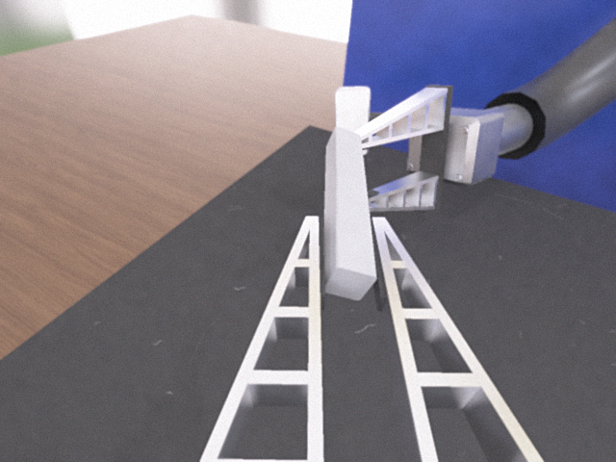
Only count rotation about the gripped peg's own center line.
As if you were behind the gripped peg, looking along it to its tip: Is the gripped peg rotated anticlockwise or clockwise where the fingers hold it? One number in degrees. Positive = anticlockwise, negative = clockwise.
-19

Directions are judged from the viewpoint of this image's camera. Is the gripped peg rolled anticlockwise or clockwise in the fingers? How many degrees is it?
19 degrees clockwise

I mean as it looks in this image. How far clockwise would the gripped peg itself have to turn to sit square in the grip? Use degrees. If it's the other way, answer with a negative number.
-19

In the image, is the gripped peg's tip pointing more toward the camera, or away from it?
Away
